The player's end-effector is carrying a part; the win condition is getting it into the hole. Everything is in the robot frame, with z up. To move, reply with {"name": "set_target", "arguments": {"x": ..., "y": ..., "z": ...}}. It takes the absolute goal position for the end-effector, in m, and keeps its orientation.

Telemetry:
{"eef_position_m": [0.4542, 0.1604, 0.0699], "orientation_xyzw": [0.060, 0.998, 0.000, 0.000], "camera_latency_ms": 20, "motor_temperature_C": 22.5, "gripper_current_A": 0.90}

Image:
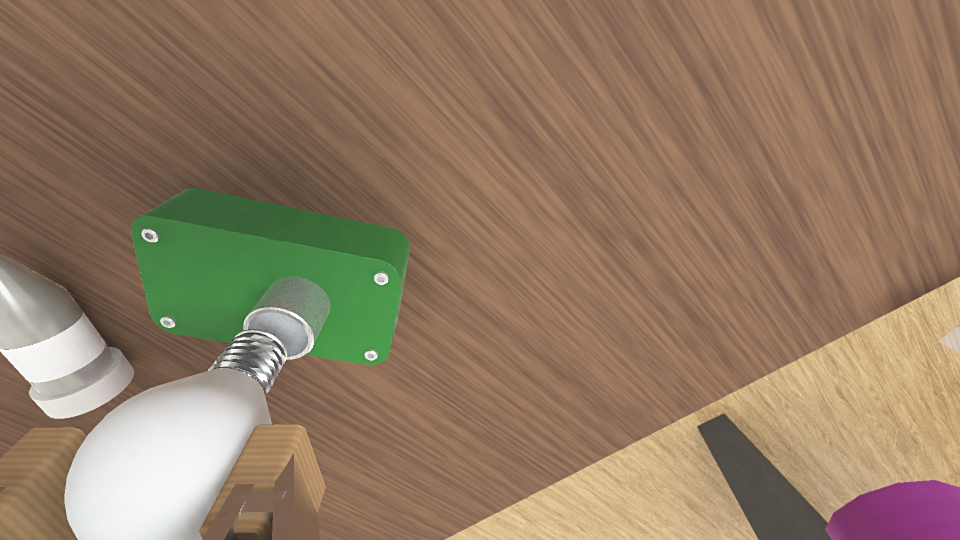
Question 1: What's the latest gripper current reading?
0.90 A
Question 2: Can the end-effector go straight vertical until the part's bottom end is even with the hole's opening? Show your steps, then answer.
Now at [0.4542, 0.1604, 0.0699]
Move by [0.0000, 0.0000, -0.0034]
x: 0.4542 + 0.0000 = 0.4542
y: 0.1604 + 0.0000 = 0.1604
z: 0.0699 - 0.0034 = 0.0665
So: {"name": "set_target", "arguments": {"x": 0.4542, "y": 0.1604, "z": 0.0665}}
